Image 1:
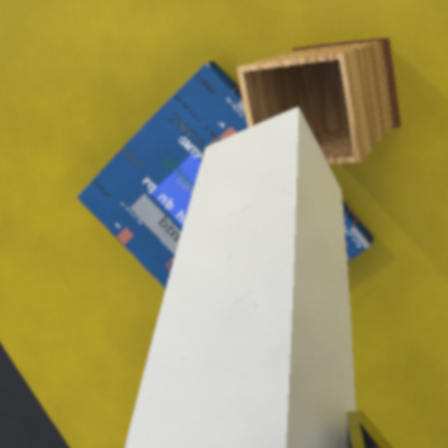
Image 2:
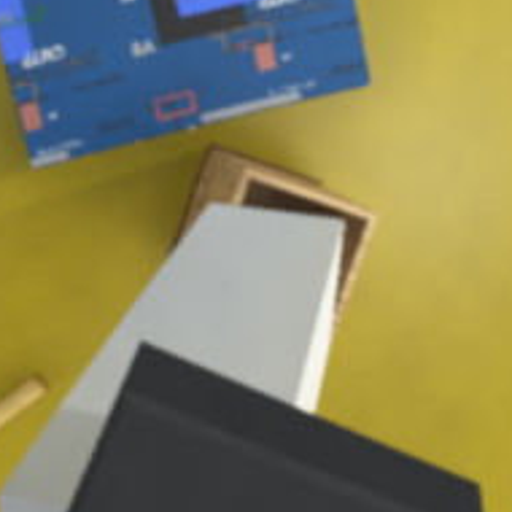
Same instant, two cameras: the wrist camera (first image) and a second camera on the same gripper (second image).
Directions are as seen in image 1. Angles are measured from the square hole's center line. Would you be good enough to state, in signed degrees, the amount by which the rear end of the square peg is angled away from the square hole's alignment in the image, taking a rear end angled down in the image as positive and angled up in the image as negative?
+11°

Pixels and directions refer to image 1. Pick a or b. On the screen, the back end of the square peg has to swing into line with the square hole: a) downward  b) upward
b

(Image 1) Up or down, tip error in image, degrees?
Up 11°

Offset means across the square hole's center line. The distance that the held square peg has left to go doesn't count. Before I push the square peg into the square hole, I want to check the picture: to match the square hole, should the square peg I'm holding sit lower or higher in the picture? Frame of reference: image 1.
higher

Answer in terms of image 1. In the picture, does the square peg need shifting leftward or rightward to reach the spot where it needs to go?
It needs shifting leftward.

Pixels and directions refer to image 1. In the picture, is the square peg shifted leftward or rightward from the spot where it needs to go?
It's shifted rightward.

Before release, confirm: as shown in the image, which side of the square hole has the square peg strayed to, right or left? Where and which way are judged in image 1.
Right

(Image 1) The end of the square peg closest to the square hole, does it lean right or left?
It leans left.

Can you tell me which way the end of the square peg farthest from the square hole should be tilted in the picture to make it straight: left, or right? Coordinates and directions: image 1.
Left

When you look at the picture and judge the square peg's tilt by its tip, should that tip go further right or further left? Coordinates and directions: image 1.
The tip should go further right.

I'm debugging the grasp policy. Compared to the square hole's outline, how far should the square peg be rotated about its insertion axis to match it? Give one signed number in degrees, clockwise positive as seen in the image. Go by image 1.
15°
